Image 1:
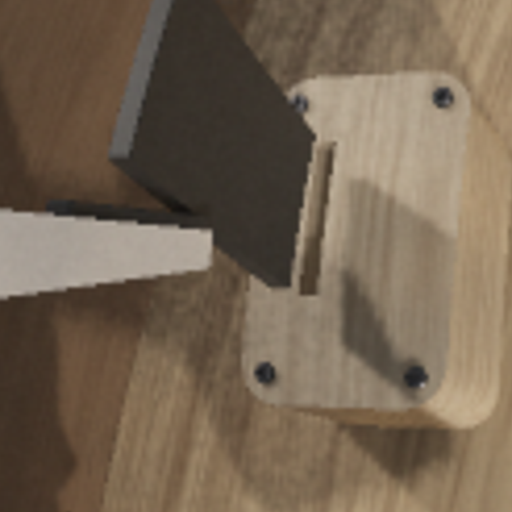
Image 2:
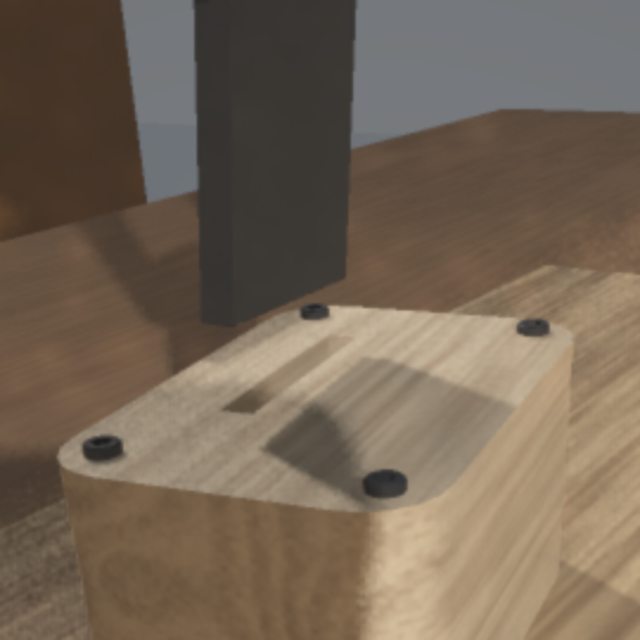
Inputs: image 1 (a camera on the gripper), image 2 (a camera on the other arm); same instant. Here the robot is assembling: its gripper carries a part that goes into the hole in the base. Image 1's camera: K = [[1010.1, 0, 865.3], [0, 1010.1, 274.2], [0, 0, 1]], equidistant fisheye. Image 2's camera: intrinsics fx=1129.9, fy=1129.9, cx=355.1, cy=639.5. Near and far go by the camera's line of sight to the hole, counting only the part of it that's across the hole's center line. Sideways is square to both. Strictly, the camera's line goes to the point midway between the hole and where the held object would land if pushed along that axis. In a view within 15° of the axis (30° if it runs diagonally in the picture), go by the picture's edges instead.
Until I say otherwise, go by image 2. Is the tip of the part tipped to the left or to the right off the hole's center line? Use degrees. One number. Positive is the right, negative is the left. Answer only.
-5
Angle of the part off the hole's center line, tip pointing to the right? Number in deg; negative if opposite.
-5
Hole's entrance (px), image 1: (316, 217)
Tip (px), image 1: (293, 210)
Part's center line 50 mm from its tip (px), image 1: (162, 73)
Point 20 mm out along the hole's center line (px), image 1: (267, 181)
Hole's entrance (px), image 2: (293, 371)
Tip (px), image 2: (279, 299)
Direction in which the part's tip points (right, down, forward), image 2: [-0.04, 0.87, 0.49]
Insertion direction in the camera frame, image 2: [0.04, 0.85, 0.52]
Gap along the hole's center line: 9 mm
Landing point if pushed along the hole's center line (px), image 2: (285, 374)
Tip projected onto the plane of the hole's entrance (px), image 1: (314, 225)
